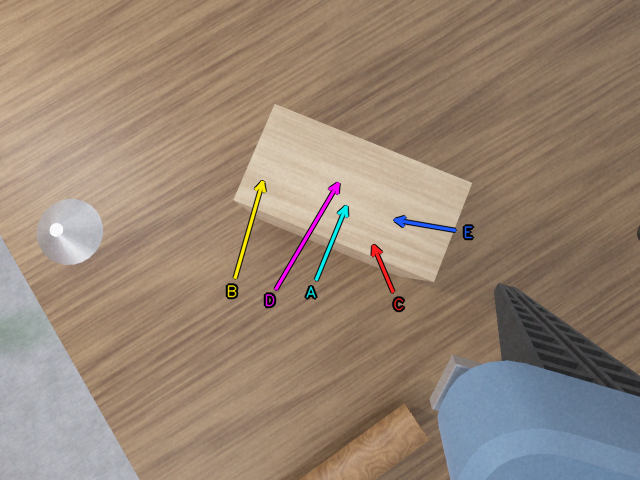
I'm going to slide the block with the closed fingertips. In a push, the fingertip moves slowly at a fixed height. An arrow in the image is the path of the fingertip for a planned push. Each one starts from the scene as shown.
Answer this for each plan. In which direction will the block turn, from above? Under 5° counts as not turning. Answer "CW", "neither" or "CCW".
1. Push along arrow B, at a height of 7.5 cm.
CW
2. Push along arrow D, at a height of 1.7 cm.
CW
